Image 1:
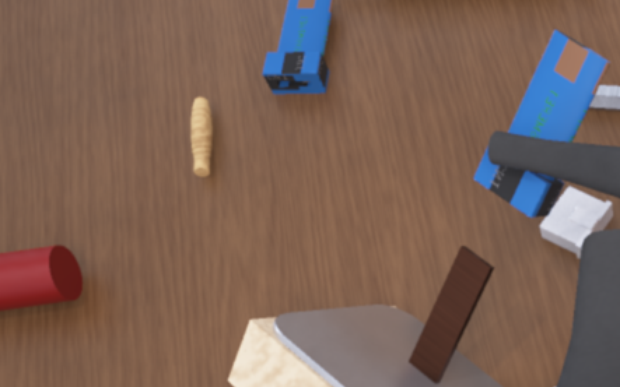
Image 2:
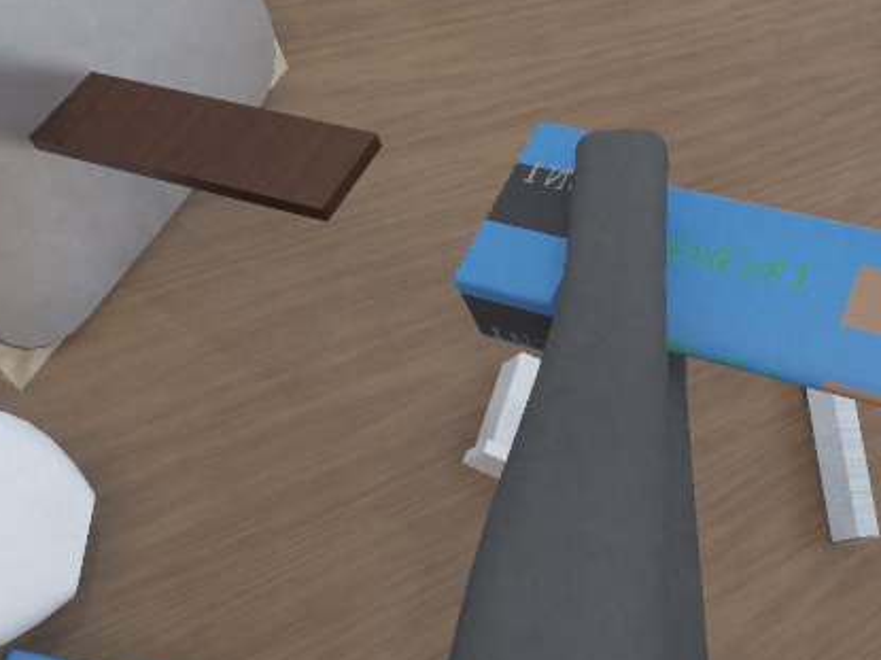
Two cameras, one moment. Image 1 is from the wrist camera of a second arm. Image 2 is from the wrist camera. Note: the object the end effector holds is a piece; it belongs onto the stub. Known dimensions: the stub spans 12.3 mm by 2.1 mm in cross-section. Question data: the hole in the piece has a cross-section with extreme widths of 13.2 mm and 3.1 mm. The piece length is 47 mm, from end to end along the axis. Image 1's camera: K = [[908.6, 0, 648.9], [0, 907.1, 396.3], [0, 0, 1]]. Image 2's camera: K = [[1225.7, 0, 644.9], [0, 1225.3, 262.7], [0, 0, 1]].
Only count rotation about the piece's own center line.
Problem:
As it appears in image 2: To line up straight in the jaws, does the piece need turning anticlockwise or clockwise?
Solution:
Clockwise
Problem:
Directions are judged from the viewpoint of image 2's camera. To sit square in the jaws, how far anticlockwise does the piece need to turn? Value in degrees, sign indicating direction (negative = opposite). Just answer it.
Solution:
-5
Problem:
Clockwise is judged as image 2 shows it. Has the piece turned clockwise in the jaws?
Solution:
No
